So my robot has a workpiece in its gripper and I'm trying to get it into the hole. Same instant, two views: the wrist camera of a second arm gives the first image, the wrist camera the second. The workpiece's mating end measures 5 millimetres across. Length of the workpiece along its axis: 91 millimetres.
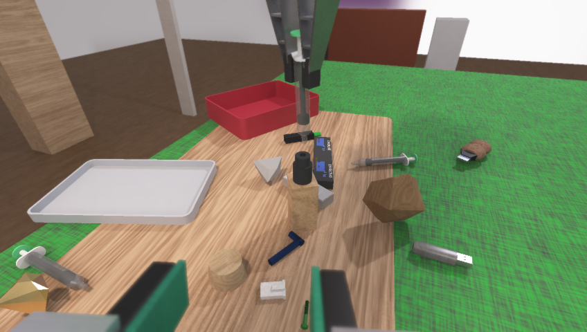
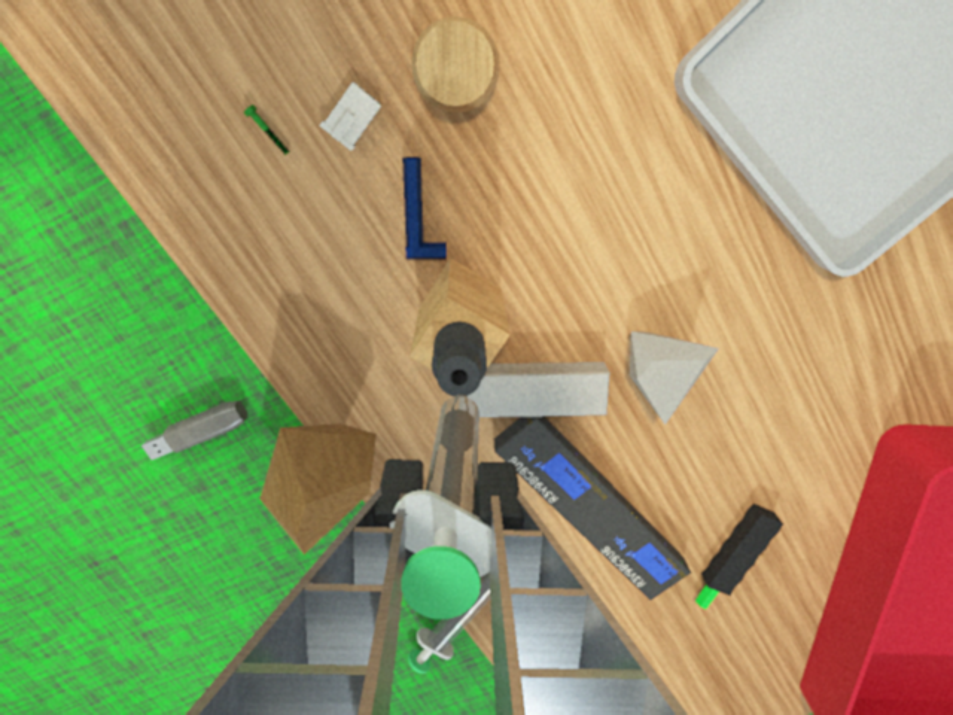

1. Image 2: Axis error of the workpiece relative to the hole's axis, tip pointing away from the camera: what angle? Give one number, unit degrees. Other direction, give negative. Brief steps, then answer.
If it were straight, the workpiece would be seen about 26° from end-on
It's seen about 20° from end-on
Its rear end leans 26 - 20 = 6° toward the camera, so its tip points away from the camera
Answer: 6

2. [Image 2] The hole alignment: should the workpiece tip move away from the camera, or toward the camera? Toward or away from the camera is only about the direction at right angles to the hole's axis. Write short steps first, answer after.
Image 2: tip at [461, 400], hole at [459, 377]
Image 1: tip at [304, 142], hole at [302, 154]
Let g be the gap along the axis, d the offset away from image 2's camera, and s the offset to the right in image 2
s ≈ 0.7 mm
In image 2 it looks 6.7 mm out along the axis: 0.4 g + 0.92 d = 6.7
In image 1 it looks 10.5 mm out along the axis: 0.86 g + 0.35 d + 0.37 s = 10.5
Solving: g = 10.9 mm, d = 2.6 mm
Answer: toward

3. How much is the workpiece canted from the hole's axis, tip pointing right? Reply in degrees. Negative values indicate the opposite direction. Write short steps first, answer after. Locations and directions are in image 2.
Tip at [461, 400]
50 mm back along its center line: [452, 475]
If it were straight, that would be at [460, 495]
The difference has a component of 8.1 px left
At about 4.42 px/mm, that's 8.1 / 4.42 = 1.8 mm
Its rear end leans asin(1.8 / 50) = 2° that way, so its tip points right
Answer: 2
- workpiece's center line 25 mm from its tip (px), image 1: [303, 117]
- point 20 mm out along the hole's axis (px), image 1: [302, 134]
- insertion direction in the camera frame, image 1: [0.01, 0.84, 0.55]
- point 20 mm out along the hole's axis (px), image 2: [458, 405]
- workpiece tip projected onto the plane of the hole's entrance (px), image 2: [461, 385]
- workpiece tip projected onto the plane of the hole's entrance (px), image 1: [304, 153]
